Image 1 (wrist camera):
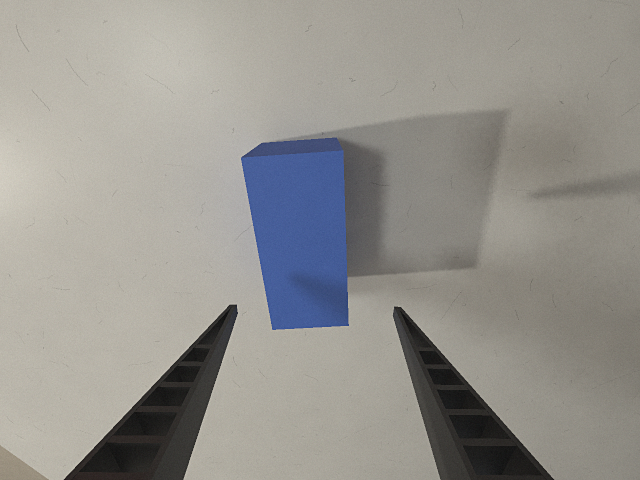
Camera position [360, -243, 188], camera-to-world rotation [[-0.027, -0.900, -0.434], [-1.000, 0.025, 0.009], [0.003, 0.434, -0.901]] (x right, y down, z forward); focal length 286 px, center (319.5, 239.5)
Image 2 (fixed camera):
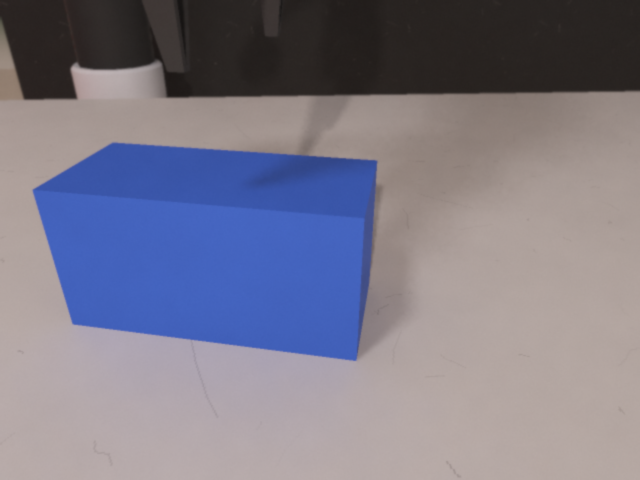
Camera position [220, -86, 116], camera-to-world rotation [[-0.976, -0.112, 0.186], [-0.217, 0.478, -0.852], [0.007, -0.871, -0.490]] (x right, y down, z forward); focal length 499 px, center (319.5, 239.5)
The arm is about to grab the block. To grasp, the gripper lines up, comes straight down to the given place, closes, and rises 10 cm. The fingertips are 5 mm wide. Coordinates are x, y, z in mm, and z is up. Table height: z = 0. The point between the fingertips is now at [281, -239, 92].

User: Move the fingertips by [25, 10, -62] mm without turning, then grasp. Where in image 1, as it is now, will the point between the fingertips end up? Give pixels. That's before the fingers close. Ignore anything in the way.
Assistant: [298, 206]

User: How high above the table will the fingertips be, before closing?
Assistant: 30 mm

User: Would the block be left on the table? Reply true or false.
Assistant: false
